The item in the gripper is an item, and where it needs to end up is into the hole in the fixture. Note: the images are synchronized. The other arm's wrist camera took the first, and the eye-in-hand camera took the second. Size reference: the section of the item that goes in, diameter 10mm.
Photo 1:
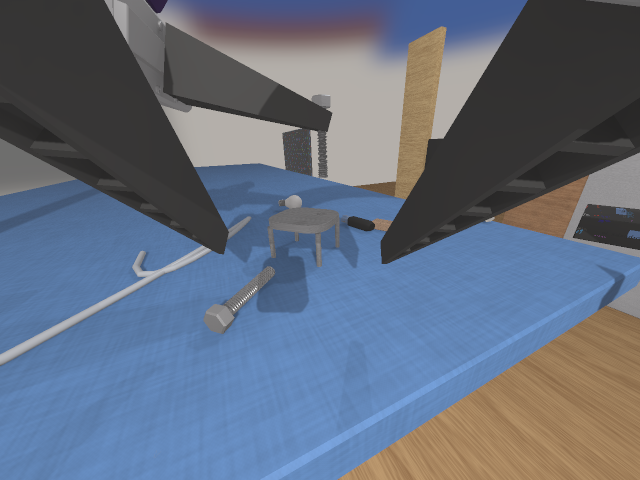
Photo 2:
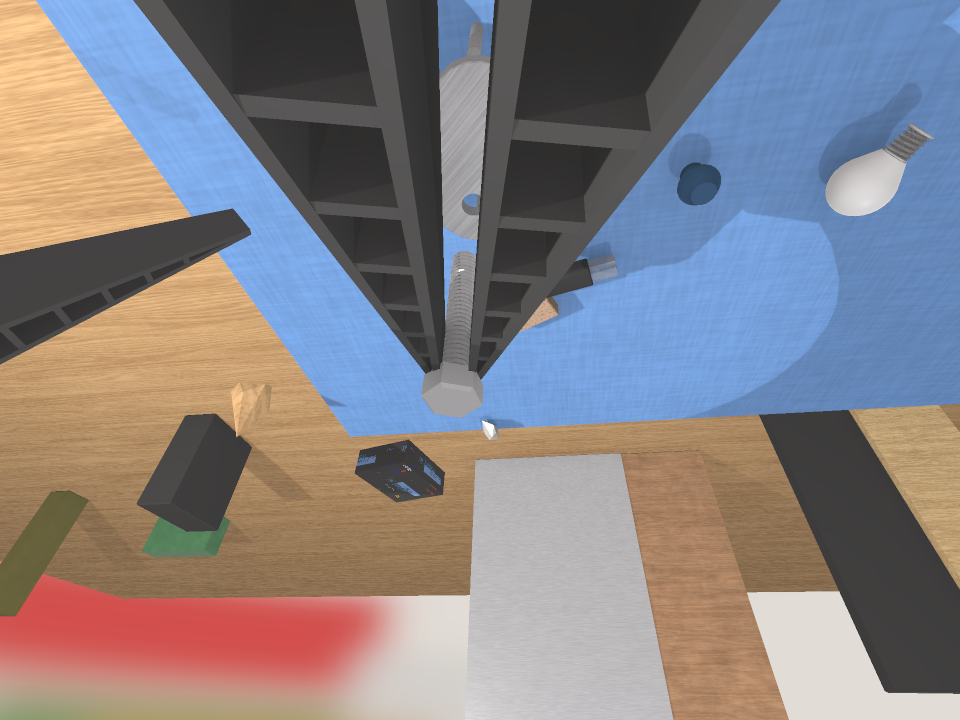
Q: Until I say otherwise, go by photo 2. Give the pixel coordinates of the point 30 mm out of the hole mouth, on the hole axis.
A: (470, 245)
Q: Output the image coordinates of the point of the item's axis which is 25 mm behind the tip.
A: (461, 304)
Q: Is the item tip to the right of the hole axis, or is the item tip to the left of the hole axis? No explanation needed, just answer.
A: Left
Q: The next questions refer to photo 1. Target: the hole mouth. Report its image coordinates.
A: (321, 213)
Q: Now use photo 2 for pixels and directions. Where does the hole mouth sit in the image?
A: (473, 204)
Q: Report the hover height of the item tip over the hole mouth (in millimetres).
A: 37 mm
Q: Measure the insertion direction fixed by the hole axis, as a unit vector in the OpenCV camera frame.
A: [0.02, -0.76, 0.65]
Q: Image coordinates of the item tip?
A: (465, 260)
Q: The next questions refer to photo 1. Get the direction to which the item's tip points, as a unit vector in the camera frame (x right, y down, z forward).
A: [0.03, 0.92, 0.40]
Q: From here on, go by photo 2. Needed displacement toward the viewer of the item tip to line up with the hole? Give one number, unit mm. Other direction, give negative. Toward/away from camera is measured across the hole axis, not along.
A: 3
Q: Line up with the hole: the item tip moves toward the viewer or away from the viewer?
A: Toward
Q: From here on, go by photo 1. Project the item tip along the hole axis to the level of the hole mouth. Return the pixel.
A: (324, 214)
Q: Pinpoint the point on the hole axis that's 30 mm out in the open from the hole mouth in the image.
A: (320, 184)
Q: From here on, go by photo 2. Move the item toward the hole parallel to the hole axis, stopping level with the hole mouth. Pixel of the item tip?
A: (469, 209)
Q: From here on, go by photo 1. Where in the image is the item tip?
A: (323, 177)
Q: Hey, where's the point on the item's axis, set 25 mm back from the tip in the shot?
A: (322, 149)
